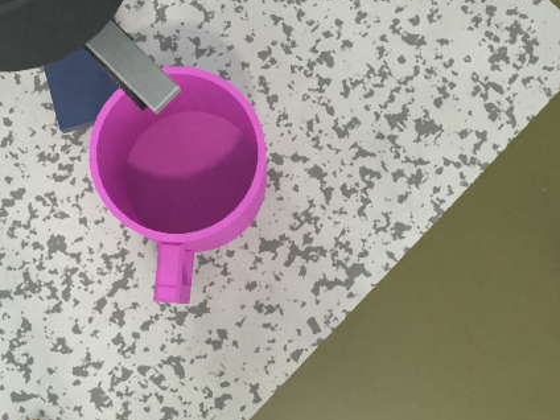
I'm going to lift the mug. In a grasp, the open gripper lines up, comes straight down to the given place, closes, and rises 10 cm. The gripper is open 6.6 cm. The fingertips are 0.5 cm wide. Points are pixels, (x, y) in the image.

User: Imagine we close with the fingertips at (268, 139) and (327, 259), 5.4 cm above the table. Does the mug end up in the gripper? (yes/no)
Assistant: no
